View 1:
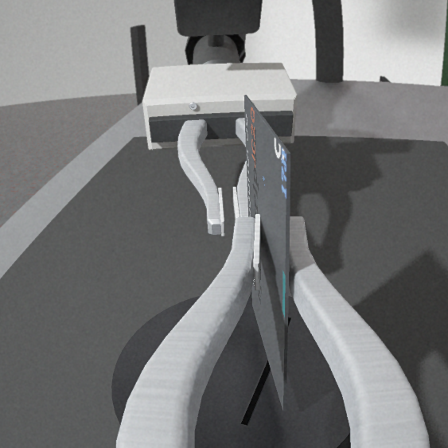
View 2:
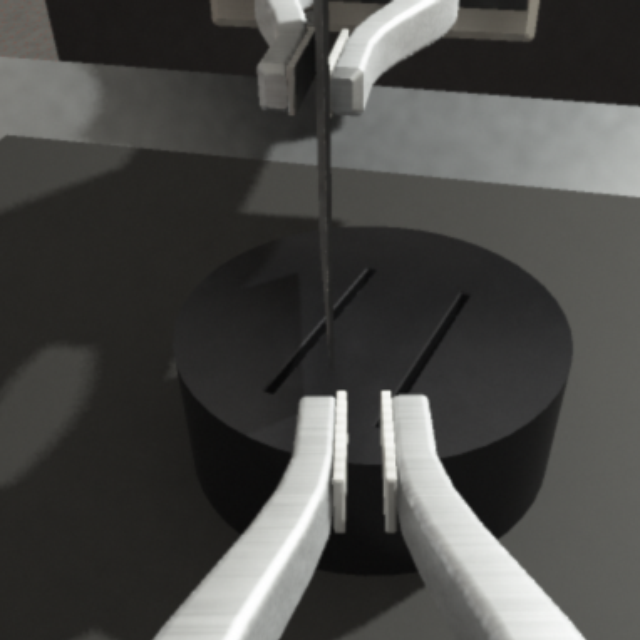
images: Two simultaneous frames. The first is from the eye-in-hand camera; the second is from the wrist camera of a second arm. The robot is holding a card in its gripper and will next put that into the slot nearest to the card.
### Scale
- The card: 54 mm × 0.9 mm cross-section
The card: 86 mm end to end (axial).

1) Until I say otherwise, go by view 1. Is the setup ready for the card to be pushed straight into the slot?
Not yet. Roll the card 29° clockwise, as seen from its back end. Then guide it straight in.
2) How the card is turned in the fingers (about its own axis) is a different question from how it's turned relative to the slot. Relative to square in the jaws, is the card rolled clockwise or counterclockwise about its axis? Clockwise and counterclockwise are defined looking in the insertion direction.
counterclockwise
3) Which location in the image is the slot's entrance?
(268, 365)
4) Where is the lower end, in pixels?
(267, 352)
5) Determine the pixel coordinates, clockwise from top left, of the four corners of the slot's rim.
(285, 317), (290, 318), (247, 424), (241, 422)
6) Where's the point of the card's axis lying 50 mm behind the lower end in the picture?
(264, 236)
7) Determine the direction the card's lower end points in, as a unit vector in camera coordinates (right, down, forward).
[0.01, 0.87, 0.49]
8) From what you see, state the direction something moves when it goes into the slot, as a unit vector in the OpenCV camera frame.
[0.01, 0.87, 0.49]
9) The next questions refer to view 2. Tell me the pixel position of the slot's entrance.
(325, 324)
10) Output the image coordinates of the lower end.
(326, 300)
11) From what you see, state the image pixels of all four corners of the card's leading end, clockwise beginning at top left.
(320, 245), (323, 245), (334, 368), (329, 368)
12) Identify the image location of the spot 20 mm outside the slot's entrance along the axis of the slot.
(323, 252)
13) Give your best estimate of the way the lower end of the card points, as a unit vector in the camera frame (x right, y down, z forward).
[-0.01, 0.75, 0.66]
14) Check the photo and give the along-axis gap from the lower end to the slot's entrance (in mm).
7.0 mm
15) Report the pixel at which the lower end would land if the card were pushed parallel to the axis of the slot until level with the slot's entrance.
(326, 324)
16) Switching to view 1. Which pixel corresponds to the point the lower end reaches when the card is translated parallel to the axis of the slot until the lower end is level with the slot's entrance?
(267, 365)
